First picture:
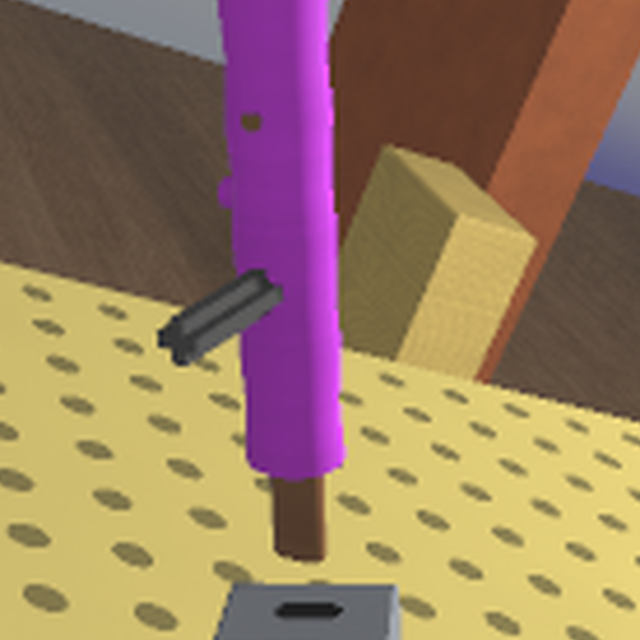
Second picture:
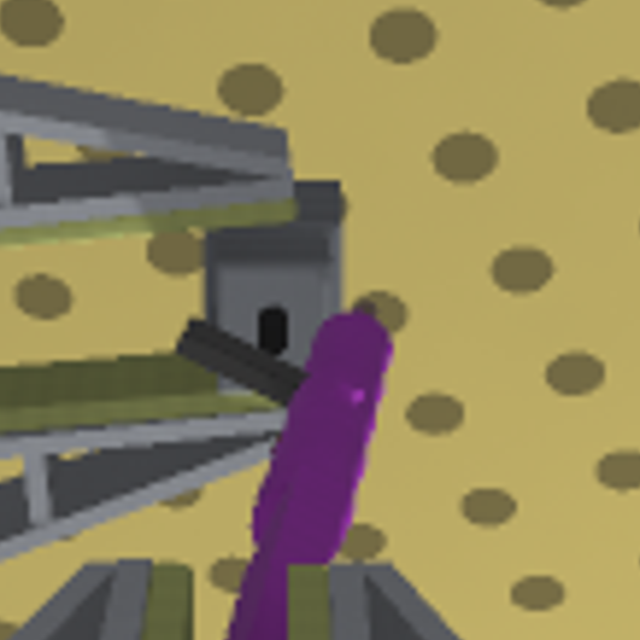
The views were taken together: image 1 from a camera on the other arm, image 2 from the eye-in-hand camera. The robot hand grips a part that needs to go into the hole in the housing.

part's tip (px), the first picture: (300,553)
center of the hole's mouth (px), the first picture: (308,611)
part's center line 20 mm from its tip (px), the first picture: (287,301)
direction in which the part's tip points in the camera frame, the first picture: [0.05, 0.90, 0.43]
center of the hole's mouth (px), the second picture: (273,330)
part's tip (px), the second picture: (361,320)
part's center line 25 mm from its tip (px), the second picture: (330,422)
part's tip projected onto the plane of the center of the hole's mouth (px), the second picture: (360,317)
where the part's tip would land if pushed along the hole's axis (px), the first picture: (300,566)
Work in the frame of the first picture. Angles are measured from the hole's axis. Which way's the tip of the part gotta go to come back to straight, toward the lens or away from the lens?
Toward
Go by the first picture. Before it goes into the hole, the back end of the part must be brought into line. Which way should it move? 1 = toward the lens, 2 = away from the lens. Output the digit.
2
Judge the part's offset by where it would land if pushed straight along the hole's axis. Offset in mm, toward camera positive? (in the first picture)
-7.9 mm
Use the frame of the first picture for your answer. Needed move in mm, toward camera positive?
7.9 mm
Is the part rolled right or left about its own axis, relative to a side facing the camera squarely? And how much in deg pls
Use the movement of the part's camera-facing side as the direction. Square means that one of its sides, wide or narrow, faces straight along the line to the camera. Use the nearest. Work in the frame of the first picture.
Can't tell exactly from this view: somewhere between 37 degrees left and 1 degree right. A closer look or another angle would help.
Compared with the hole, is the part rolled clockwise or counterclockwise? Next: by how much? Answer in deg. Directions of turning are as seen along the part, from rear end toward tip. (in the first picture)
Unclear from this view: probably between 35 degrees clockwise and 5 degrees clockwise. A closer look or another angle would help.
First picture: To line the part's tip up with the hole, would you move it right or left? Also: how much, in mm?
0.4 mm right
